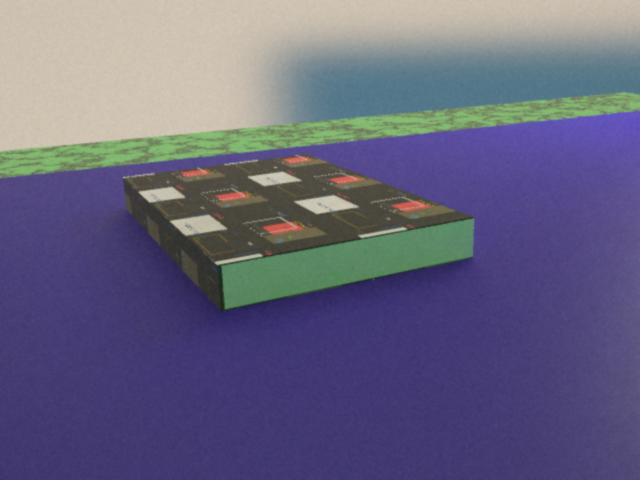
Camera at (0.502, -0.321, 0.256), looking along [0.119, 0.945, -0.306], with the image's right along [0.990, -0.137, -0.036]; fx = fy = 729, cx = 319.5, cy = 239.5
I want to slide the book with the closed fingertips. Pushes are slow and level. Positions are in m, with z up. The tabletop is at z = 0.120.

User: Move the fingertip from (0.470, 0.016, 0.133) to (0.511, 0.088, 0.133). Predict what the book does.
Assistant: It slides, and turns counterclockwise by about 15° (seen from above).
